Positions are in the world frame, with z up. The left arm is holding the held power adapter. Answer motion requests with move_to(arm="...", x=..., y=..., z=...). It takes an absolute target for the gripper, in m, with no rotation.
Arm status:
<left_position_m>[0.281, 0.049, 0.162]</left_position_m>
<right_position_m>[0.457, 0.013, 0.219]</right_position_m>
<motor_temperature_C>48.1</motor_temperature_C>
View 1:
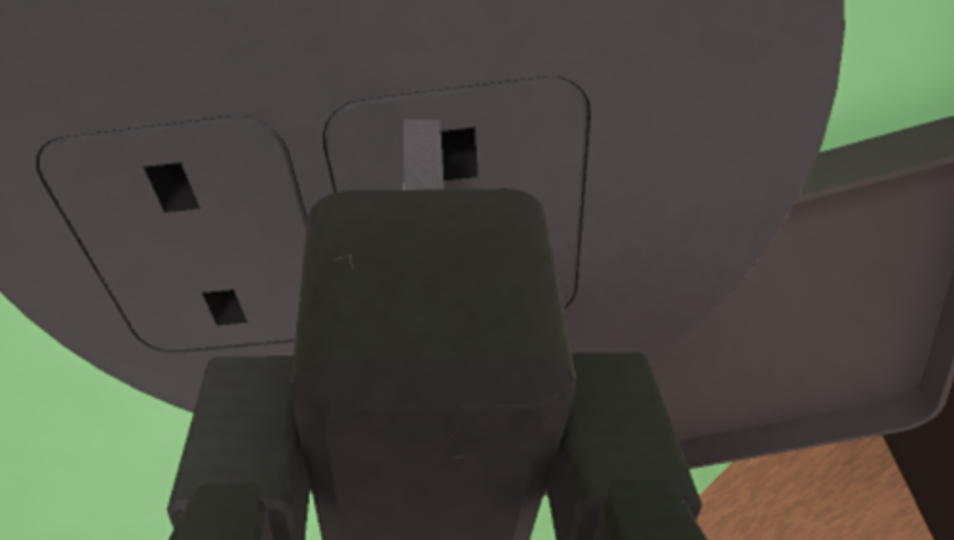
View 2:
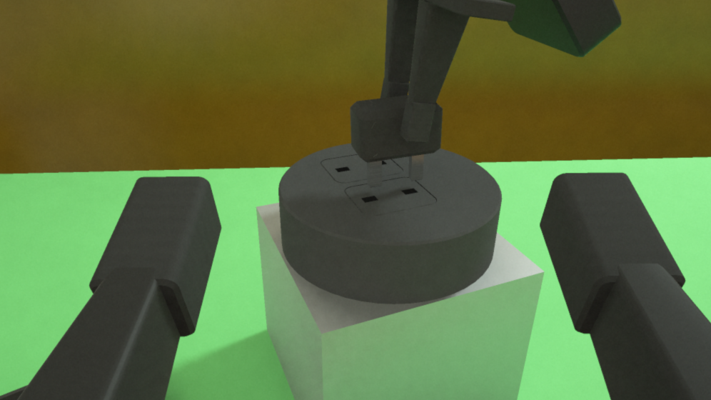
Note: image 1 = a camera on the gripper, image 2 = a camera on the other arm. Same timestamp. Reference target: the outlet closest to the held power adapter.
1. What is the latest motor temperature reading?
48.1 C
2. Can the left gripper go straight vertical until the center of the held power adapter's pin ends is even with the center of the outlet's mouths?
move_to(arm="left", x=0.281, y=0.049, z=0.158)
